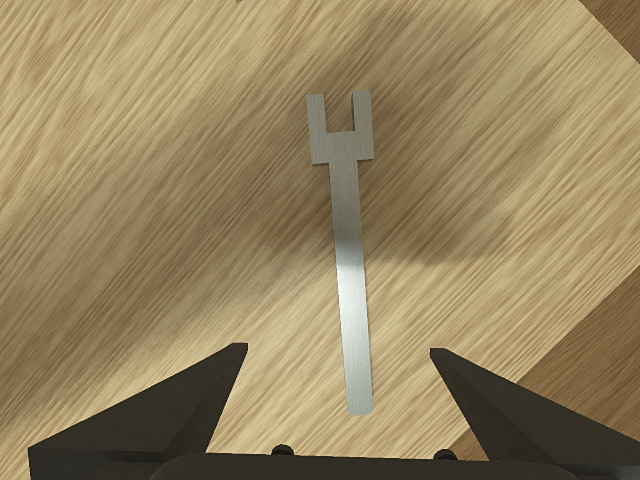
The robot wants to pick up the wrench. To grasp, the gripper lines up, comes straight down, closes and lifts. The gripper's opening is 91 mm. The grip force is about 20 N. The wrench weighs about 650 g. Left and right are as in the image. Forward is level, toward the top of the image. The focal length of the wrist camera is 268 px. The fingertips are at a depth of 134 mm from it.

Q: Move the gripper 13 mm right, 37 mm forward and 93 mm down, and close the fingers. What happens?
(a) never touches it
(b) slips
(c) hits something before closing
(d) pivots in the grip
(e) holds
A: e

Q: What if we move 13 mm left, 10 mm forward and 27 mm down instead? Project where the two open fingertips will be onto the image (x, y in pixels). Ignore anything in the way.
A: (238, 307) and (391, 311)

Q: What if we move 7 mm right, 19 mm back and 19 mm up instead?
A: (253, 411) and (462, 417)
